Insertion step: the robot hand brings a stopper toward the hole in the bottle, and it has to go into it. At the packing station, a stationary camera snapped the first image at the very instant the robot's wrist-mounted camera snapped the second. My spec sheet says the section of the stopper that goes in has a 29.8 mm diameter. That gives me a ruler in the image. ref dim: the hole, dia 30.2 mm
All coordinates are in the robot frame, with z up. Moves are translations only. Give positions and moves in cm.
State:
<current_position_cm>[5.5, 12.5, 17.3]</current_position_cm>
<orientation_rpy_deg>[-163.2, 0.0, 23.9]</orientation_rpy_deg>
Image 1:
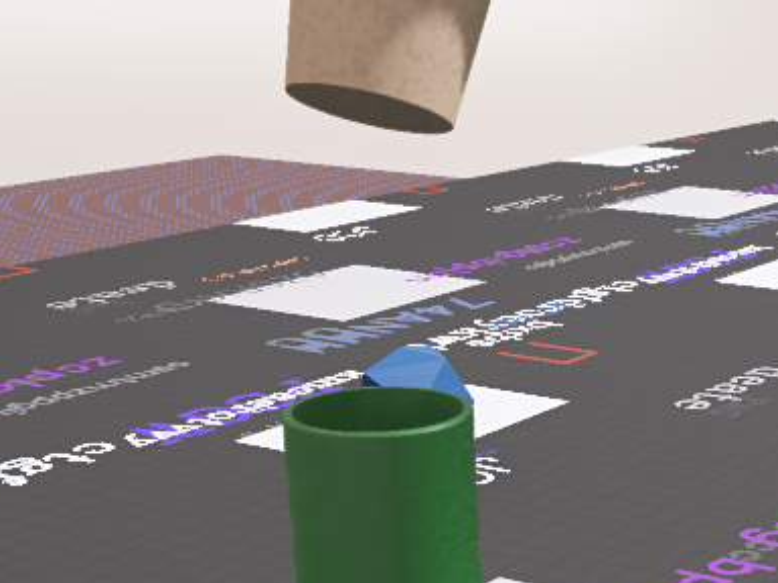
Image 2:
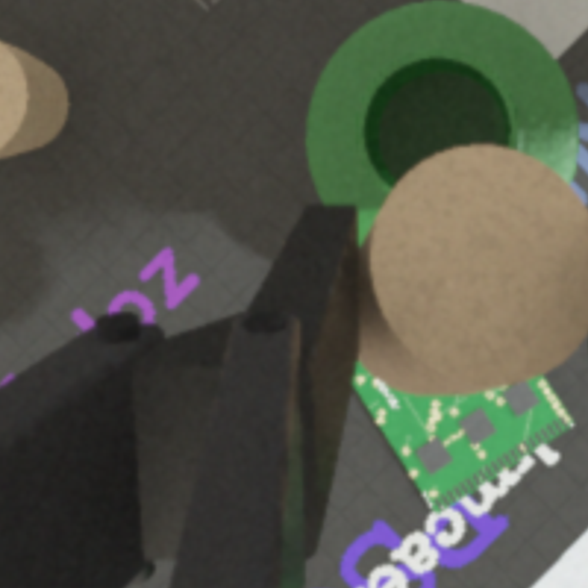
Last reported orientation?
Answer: [-163.2, 0.0, 23.9]
